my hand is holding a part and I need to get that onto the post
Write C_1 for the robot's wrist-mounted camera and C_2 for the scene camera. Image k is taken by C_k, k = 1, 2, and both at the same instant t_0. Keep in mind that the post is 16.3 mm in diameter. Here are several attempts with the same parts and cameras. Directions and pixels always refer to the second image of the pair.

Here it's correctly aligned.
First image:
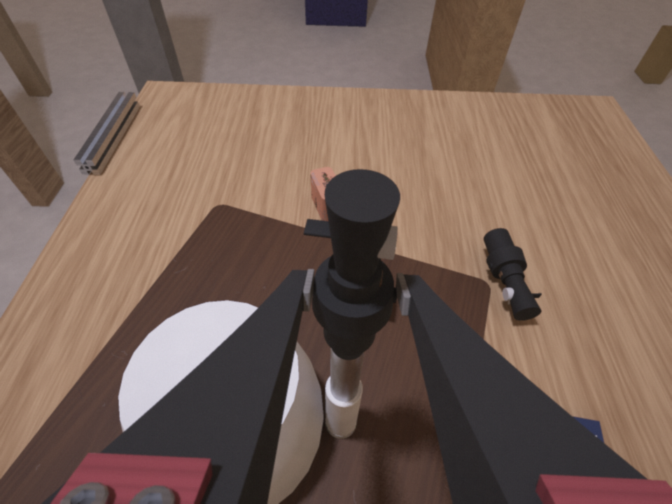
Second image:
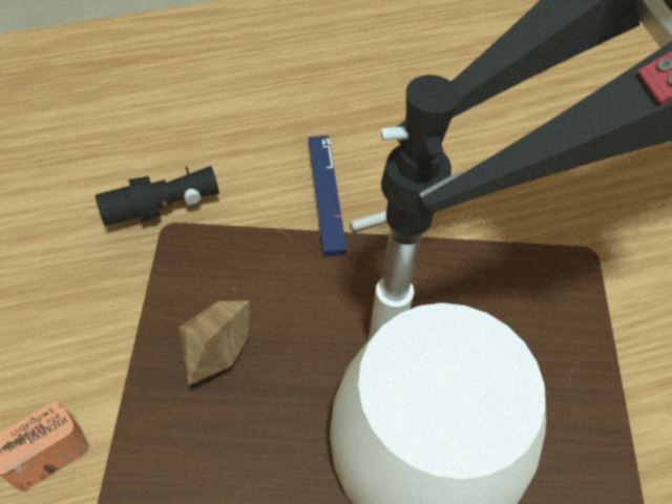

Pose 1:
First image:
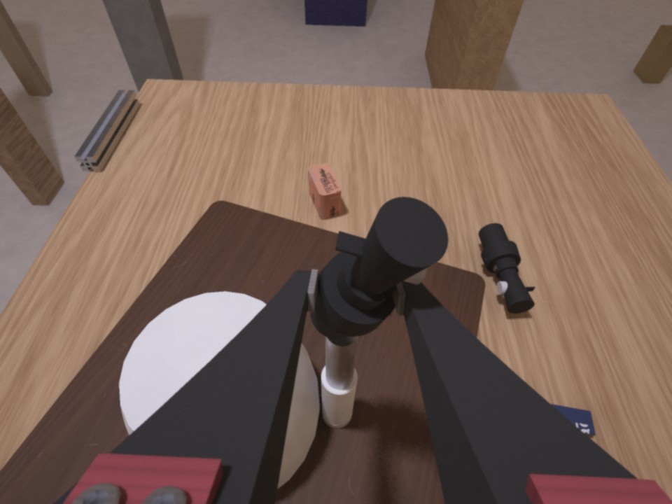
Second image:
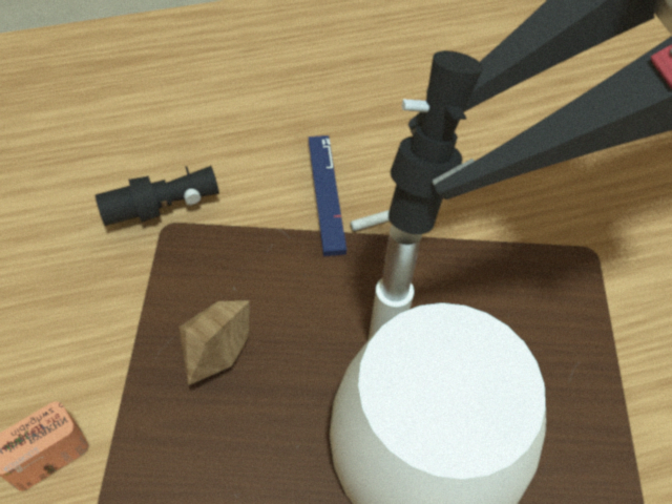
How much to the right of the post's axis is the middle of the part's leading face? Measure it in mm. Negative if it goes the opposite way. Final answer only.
1.2
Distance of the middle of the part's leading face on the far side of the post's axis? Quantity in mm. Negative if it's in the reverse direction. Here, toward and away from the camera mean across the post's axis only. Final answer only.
-3.6
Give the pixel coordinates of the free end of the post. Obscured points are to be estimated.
(406, 231)
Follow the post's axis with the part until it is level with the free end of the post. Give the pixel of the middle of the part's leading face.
(407, 237)

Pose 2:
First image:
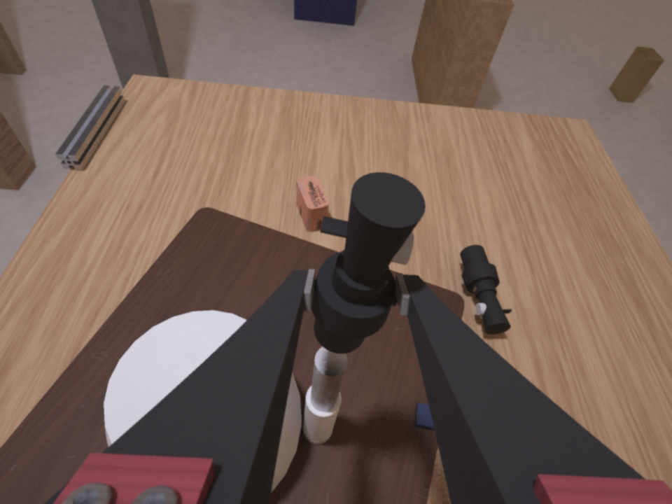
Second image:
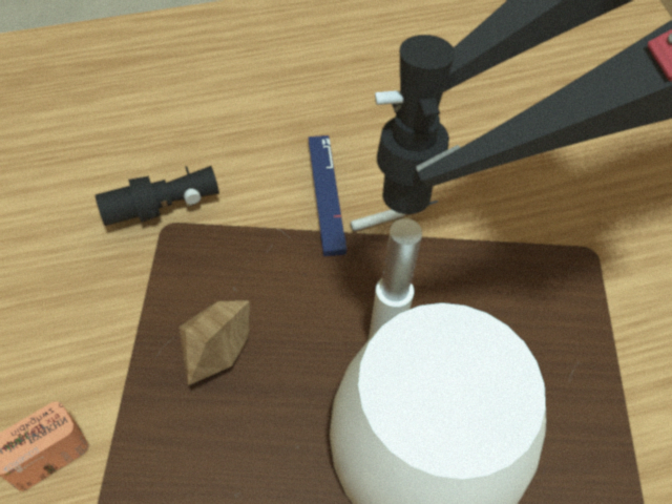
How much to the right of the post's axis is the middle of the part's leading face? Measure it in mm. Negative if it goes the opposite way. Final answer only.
-3.0
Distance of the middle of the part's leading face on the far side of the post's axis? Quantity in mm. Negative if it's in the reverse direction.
0.0
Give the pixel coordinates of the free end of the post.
(406, 231)
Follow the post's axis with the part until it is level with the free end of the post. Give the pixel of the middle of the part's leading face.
(400, 230)

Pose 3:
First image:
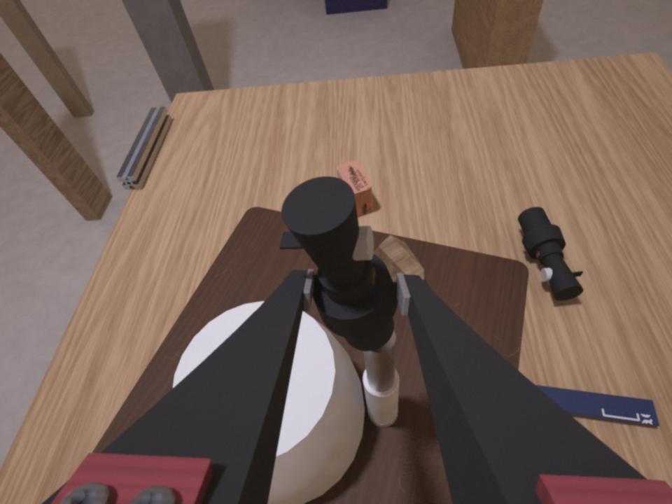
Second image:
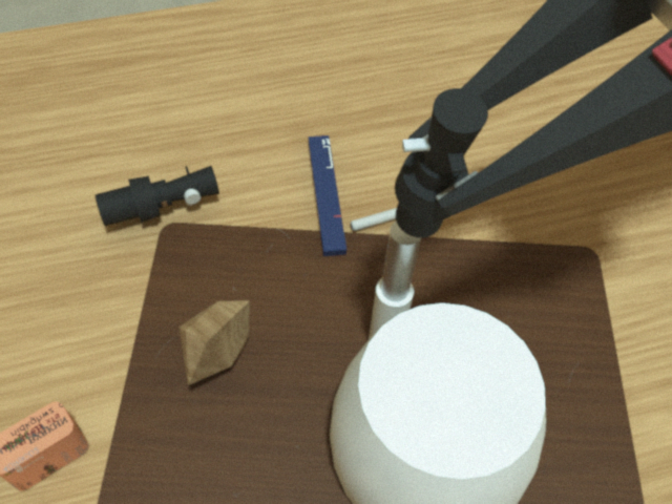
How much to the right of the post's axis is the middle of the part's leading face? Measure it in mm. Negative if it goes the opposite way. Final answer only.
4.6
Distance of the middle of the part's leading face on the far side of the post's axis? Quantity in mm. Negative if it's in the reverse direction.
-2.4
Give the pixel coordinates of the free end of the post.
(406, 231)
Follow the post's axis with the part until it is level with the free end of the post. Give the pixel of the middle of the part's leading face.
(414, 237)

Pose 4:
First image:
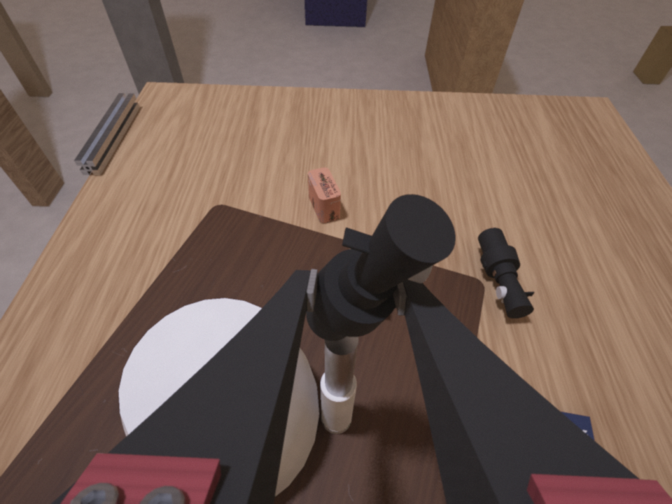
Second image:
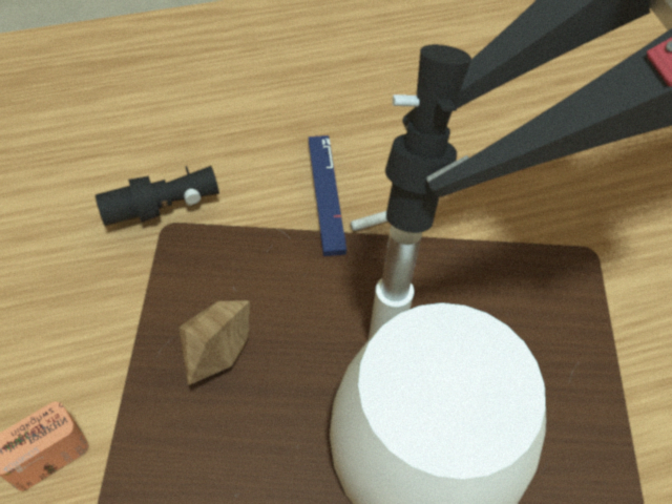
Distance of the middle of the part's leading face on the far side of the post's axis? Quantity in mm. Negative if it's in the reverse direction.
-5.8
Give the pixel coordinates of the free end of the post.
(406, 231)
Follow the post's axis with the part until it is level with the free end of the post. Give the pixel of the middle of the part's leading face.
(405, 241)
